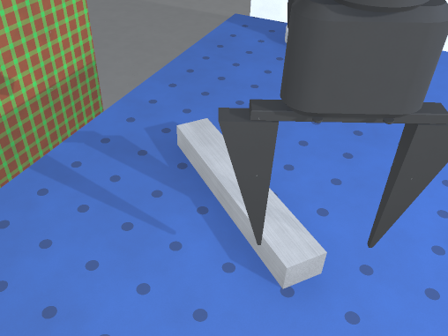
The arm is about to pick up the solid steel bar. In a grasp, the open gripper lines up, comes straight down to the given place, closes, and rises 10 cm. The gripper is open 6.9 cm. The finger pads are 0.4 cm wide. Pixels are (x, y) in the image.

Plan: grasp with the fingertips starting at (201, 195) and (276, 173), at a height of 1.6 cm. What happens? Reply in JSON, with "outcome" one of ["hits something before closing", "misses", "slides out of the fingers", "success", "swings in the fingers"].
{"outcome": "success"}
